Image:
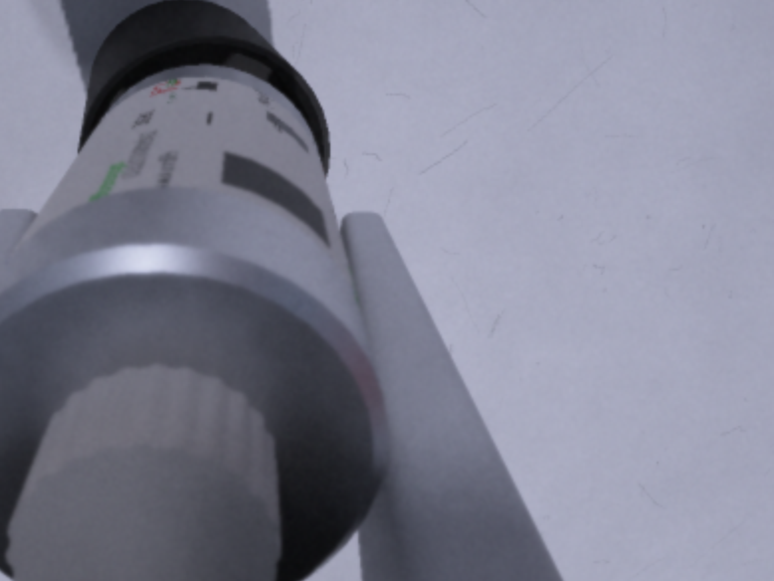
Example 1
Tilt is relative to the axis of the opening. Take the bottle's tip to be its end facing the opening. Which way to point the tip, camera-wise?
Toward the camera.

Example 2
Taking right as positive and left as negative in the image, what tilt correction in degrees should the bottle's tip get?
-9°

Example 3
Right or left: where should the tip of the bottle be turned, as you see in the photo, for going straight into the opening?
left

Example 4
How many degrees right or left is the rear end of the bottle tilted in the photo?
9° left.

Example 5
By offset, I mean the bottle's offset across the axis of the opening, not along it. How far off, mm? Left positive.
2 mm
